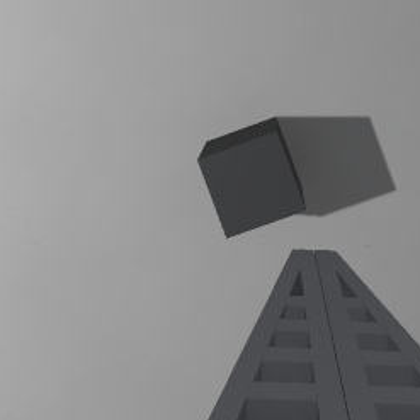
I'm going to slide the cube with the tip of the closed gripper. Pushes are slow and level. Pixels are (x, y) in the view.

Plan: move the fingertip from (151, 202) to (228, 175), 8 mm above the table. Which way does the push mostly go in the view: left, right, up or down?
right

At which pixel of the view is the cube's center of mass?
(252, 173)

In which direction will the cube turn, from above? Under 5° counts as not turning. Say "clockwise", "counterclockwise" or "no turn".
no turn
